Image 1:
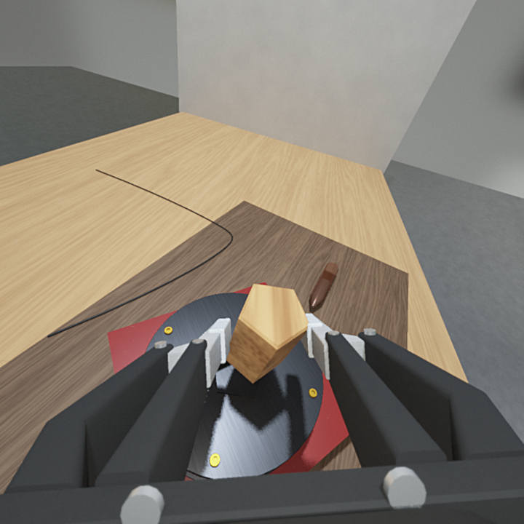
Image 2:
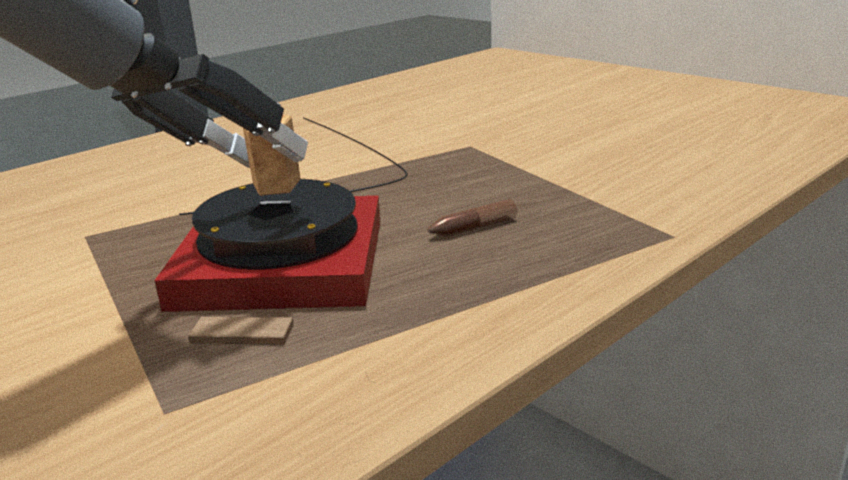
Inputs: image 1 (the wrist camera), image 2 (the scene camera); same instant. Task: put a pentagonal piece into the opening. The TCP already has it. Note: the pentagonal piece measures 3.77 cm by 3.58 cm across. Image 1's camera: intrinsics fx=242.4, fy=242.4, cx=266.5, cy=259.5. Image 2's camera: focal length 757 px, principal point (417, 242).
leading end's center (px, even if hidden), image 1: (253, 351)
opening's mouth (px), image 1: (239, 369)
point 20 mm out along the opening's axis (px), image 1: (243, 355)
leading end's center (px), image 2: (276, 185)
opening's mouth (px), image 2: (271, 209)
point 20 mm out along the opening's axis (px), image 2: (267, 185)
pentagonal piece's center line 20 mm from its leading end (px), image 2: (272, 162)
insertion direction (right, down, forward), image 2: [0.05, 0.90, 0.43]
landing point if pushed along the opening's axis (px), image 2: (279, 209)
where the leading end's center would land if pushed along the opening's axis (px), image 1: (248, 365)

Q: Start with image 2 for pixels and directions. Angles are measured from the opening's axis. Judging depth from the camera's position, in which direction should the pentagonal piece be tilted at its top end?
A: Away from the camera's position

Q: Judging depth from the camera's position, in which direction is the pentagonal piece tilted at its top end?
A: Toward the camera's position

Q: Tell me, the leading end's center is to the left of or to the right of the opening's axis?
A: right

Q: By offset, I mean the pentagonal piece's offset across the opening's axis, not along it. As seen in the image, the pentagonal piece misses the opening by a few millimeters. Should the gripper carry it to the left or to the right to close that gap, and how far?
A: To the left, 6.5 mm

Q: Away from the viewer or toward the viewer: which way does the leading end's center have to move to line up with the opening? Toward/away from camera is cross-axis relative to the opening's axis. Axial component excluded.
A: away

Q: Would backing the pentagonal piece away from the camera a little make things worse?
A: No

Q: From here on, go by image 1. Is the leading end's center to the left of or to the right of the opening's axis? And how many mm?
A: 5.2 mm right

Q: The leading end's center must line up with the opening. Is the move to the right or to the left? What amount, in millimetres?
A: 5.2 mm left
